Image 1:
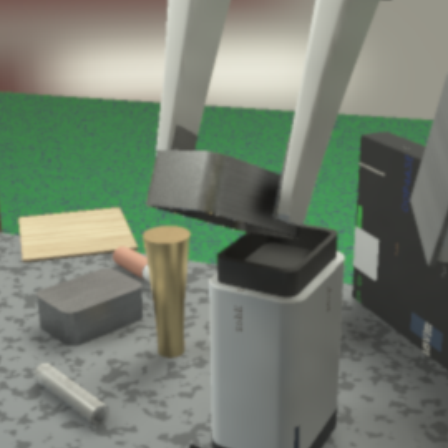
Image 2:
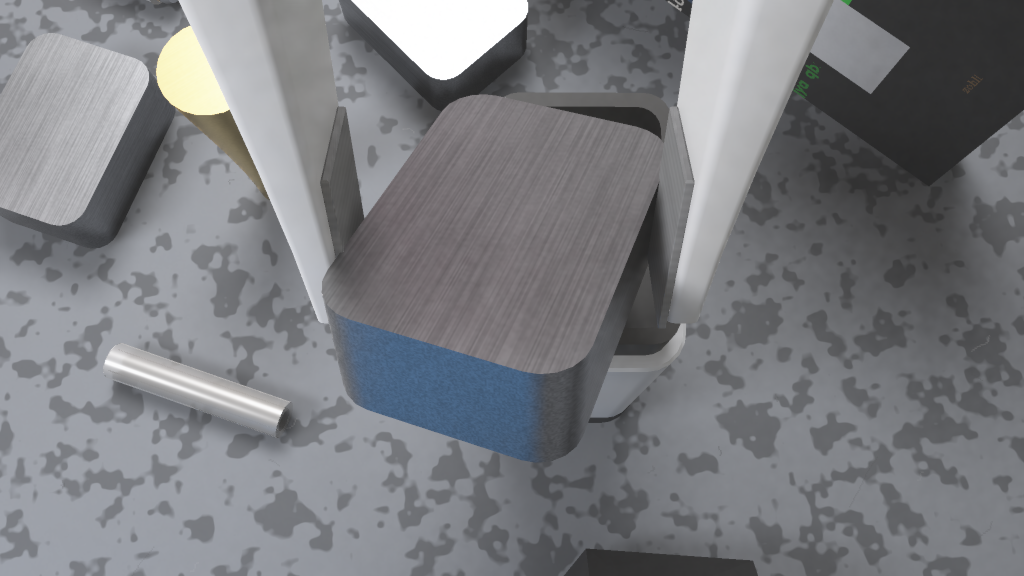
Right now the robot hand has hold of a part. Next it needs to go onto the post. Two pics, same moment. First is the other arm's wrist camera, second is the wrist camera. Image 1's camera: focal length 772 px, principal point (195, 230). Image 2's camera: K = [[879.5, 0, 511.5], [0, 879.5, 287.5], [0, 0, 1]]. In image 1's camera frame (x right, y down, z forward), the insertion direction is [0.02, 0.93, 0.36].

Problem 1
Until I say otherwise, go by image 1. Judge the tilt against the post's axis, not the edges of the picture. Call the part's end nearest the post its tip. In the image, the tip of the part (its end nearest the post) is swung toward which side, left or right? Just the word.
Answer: left

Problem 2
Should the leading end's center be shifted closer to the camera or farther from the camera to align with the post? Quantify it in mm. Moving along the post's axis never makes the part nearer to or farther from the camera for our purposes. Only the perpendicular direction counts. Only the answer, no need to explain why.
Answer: 12 mm farther

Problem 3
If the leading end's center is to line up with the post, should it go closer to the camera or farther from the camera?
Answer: Farther

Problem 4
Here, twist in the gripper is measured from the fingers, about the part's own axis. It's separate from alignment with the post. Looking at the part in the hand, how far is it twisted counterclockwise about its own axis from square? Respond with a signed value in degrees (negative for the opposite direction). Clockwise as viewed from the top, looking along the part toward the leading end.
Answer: -20.7

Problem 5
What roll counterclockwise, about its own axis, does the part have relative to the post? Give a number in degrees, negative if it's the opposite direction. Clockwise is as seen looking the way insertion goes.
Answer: -20.7

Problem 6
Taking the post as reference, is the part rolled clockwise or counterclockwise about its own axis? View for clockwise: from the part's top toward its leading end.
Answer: Clockwise

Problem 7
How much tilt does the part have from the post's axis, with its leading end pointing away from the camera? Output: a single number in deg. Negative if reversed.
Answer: -25.3

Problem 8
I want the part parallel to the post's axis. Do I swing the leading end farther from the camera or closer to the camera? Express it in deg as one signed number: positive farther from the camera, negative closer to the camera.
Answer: 25.3

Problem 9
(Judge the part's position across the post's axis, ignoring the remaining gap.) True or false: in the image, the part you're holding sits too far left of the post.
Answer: True

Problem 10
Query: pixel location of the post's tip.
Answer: (279, 243)

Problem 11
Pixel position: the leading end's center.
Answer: (222, 222)

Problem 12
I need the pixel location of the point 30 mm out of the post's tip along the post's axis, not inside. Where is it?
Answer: (280, 167)

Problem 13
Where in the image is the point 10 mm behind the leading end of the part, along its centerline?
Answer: (228, 195)

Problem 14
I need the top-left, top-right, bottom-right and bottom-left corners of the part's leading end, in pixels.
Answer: (138, 203), (205, 211), (305, 240), (237, 231)

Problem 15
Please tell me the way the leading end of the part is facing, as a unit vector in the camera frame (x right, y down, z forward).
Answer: [-0.21, 0.98, -0.06]

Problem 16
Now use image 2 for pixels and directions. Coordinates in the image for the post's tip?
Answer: (583, 213)

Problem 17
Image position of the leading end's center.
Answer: (508, 306)

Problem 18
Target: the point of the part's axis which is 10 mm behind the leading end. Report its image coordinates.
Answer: (508, 261)

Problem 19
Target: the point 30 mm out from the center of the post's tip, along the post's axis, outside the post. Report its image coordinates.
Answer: (601, 141)

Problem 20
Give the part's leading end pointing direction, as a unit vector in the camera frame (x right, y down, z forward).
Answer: [0.00, 0.68, 0.73]

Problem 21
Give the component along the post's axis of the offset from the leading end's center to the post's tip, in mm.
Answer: 13

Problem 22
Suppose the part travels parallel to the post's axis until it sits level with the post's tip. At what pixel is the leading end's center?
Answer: (508, 325)

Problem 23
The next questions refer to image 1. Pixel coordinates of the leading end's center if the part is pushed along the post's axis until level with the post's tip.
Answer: (223, 255)

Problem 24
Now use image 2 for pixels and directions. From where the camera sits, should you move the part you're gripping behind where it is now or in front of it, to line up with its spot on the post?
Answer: Behind

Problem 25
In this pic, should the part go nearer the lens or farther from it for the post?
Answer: Farther

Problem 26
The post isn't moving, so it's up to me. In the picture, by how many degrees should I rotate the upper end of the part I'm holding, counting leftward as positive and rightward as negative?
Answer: -4.3°

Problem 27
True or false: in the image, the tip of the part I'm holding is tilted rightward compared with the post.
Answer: True

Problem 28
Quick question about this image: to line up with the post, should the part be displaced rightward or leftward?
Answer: It should be displaced rightward.

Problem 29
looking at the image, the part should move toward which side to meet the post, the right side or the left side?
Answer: the right side
